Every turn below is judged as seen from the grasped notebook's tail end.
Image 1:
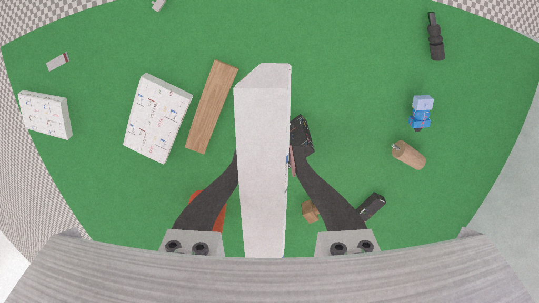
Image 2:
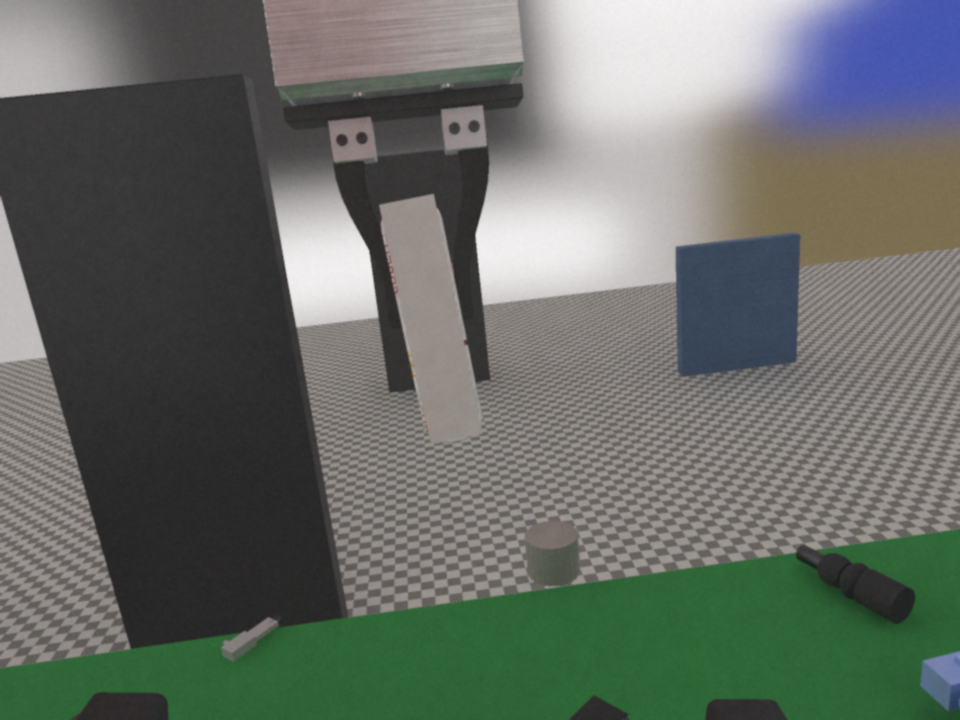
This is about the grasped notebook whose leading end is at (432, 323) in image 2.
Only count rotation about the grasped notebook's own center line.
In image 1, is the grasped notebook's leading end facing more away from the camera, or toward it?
Away
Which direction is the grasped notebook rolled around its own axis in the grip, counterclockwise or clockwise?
Clockwise
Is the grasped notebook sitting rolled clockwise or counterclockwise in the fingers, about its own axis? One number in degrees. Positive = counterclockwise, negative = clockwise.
-5
